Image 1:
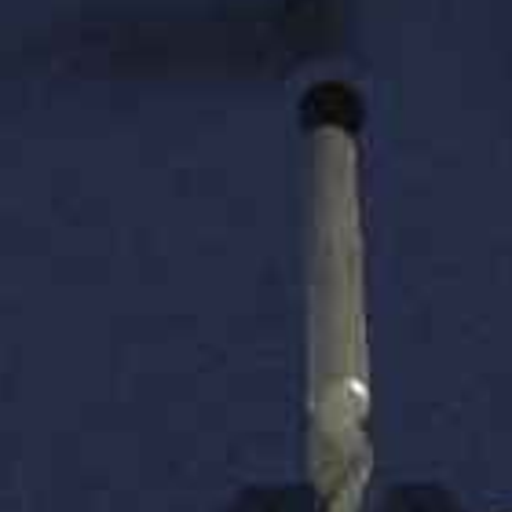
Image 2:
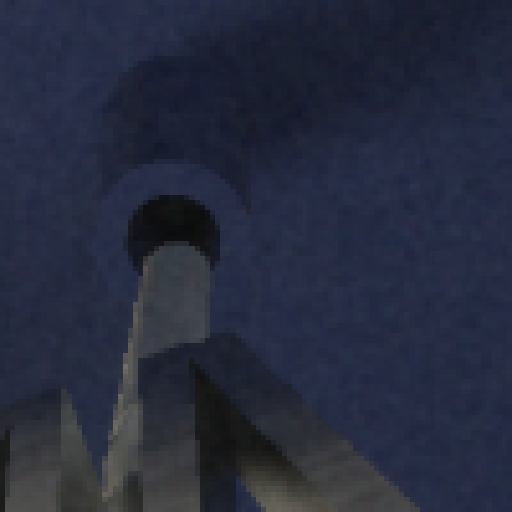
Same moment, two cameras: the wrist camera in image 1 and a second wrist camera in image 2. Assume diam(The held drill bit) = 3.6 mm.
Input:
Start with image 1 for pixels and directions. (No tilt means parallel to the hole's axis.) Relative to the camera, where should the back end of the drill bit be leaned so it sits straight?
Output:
Toward the camera

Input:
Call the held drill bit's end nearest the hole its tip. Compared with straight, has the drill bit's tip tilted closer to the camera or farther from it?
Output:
Closer to the camera.

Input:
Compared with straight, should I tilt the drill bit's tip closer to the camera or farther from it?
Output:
Farther from the camera.
